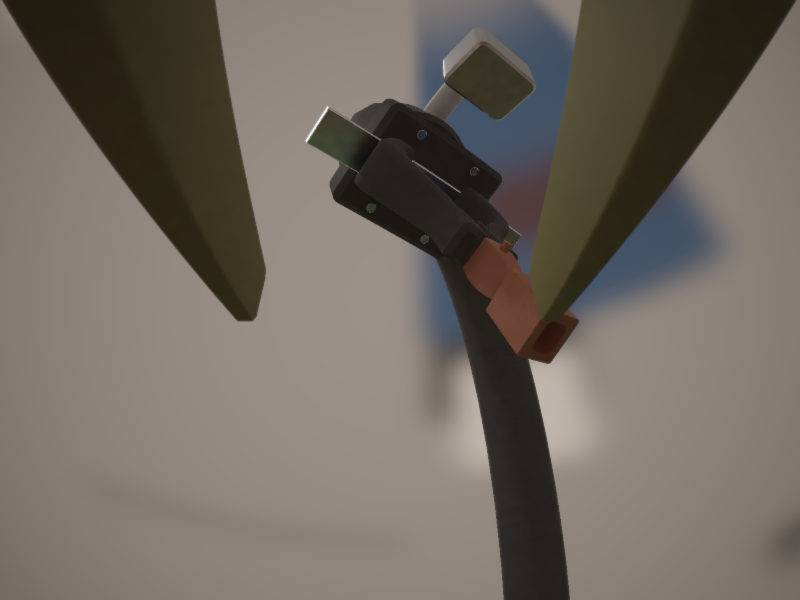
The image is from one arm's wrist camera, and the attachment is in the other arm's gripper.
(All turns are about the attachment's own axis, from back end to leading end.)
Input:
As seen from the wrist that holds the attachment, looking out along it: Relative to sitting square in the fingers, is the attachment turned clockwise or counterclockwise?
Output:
Clockwise
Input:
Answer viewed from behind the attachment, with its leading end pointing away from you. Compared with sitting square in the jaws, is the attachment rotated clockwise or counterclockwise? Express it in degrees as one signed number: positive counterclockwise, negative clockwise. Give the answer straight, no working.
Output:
-9
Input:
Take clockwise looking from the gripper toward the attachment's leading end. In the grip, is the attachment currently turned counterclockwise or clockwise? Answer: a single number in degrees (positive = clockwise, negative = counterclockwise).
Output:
9
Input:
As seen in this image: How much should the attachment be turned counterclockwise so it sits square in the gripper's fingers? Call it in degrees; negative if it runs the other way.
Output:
-9
